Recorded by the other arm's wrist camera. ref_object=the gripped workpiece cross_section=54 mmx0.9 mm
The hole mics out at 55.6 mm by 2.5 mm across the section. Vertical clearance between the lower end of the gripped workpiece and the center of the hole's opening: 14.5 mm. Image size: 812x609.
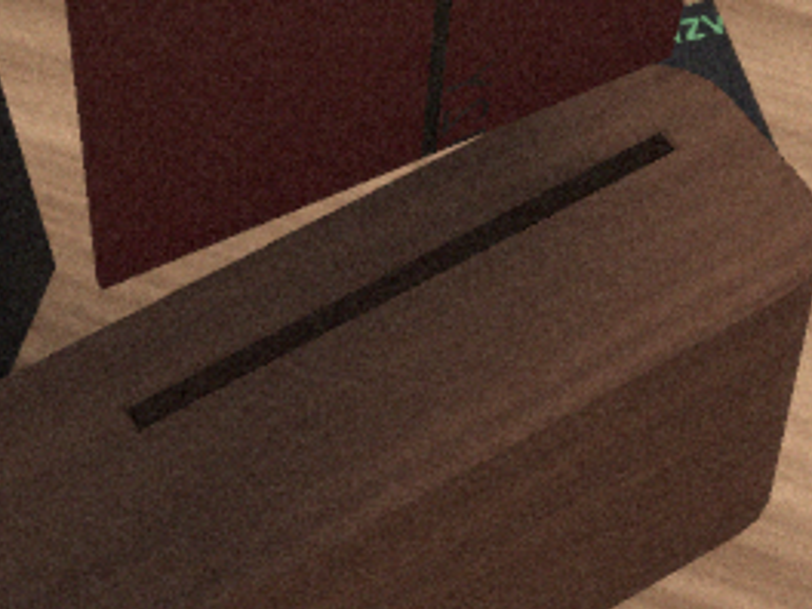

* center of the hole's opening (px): (409, 272)
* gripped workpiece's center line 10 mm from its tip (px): (405, 78)
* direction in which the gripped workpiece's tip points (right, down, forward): [-0.12, 0.44, 0.89]
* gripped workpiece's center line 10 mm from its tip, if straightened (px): (392, 79)
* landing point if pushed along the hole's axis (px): (405, 275)
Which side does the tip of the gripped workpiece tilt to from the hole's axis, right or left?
left
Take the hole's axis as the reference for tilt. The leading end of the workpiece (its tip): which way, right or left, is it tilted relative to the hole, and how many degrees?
Left, 6°
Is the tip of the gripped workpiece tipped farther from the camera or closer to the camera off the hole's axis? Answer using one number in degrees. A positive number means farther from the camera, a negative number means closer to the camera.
-1
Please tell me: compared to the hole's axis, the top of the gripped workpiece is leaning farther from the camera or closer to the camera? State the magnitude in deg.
1° farther
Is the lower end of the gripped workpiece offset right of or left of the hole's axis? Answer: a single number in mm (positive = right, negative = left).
0
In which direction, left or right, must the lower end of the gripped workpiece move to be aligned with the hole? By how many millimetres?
0 mm
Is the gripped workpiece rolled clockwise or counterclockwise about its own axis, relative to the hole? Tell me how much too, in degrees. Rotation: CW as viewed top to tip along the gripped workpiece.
1° clockwise
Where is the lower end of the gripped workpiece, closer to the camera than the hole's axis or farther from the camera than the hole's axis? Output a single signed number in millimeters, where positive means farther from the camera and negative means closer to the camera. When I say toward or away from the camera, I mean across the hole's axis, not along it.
0
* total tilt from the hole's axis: 6°
